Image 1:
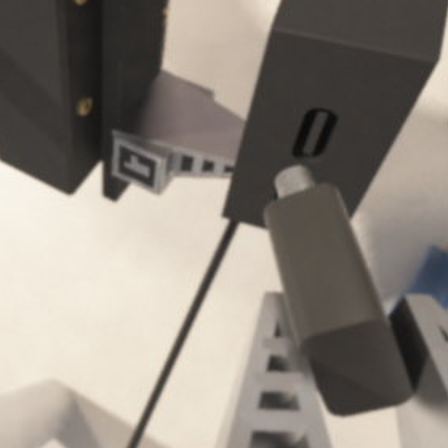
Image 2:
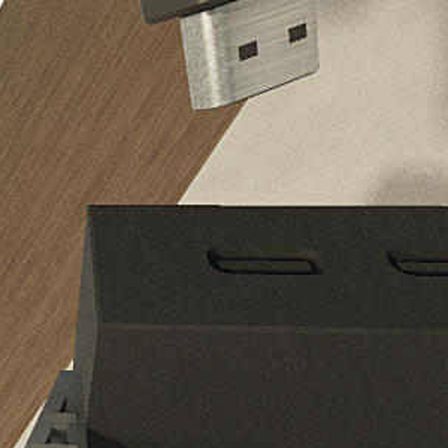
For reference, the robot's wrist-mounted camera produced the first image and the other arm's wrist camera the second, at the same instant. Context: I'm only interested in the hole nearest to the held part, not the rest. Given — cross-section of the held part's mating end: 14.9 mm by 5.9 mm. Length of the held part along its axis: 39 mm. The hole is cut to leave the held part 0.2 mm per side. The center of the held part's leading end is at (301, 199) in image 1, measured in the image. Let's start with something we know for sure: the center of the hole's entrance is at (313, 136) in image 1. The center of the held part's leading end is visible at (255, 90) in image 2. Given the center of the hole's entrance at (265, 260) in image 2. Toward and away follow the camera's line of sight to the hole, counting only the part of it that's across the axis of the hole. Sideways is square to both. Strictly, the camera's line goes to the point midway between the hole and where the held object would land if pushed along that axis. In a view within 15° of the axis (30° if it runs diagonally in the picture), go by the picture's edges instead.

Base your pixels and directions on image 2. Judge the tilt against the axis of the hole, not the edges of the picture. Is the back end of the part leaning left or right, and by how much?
Left, 21°
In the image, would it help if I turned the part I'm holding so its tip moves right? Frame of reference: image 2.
No
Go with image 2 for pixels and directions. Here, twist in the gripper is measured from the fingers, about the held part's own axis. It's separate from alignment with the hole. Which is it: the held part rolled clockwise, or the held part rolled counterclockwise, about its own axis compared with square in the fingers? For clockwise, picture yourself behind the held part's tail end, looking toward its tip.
Counterclockwise
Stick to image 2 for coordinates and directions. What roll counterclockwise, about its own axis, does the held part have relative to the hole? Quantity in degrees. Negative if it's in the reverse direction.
30
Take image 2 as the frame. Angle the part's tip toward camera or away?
away
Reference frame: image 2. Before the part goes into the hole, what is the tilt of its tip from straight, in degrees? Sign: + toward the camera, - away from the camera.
+12°
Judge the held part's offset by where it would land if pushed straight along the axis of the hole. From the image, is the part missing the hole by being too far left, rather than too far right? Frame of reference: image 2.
Yes
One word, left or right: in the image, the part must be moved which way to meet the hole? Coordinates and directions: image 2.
right
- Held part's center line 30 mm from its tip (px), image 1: (341, 324)
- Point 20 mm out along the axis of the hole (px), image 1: (292, 211)
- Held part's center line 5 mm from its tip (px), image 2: (251, 41)
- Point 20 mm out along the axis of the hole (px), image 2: (316, 114)
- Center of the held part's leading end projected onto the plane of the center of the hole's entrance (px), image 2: (210, 258)
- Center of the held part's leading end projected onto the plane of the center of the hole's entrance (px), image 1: (325, 111)
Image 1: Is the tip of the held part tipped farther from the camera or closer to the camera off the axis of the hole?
Farther
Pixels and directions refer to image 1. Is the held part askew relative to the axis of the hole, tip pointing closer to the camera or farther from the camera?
Farther
